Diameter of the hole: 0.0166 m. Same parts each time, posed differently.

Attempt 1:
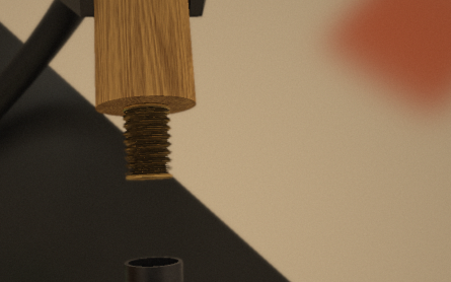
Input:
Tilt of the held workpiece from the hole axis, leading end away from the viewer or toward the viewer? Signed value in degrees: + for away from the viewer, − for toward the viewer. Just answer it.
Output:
0

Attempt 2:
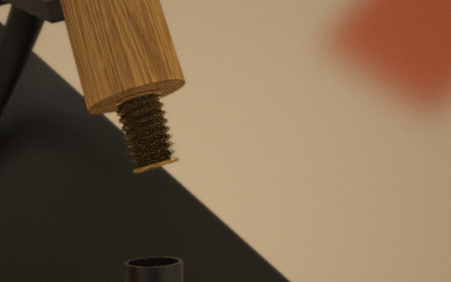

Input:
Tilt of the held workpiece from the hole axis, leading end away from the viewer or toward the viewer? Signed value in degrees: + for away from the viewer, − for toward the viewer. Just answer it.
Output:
2

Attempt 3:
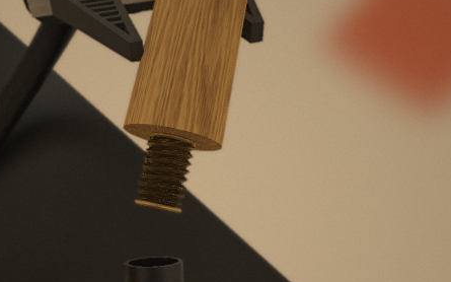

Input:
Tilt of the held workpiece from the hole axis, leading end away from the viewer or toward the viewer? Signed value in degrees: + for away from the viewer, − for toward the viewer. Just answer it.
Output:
-3

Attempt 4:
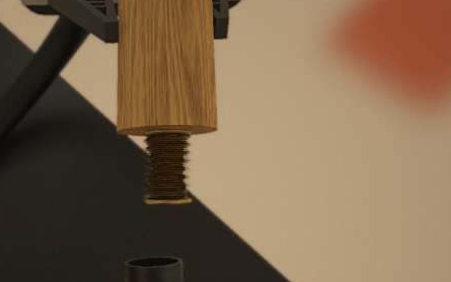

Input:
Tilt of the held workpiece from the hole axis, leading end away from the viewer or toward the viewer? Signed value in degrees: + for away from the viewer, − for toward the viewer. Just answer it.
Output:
2

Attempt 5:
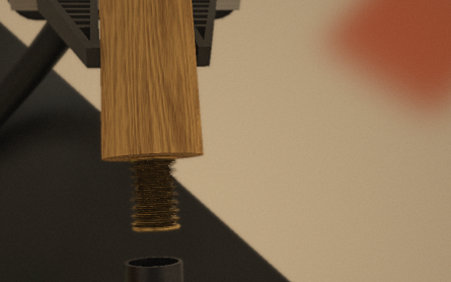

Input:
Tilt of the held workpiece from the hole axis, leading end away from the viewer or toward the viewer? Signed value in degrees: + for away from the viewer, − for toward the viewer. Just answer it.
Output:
0
